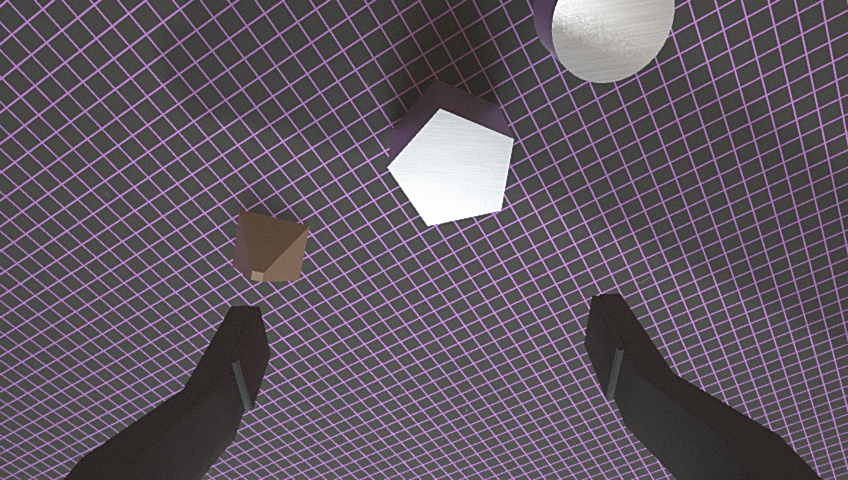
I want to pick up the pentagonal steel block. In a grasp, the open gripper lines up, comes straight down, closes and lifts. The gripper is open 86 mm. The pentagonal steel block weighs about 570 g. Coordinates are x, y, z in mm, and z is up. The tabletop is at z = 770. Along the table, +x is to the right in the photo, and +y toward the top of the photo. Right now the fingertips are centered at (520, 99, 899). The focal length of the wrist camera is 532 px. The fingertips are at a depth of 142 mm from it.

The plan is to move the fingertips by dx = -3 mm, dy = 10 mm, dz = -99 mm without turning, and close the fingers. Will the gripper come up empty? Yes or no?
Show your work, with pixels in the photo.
Open fingertips: (312, 154) and (518, 148)
Their height above the table: 30 mm
Way in: clear.
The fingers overlap it by 13 mm from their tips.
Width at the pads: 47 mm
Once gripped, the pads press on it head-on.
Weight: about 570 g
Center of mass: (450, 151), 4 mm horizontally from the middle of where it's gripped
The pads can hold that.
Answer: No

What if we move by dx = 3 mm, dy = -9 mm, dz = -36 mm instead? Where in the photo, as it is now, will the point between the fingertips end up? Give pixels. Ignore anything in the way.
(431, 274)

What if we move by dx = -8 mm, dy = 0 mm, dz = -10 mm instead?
(396, 302)
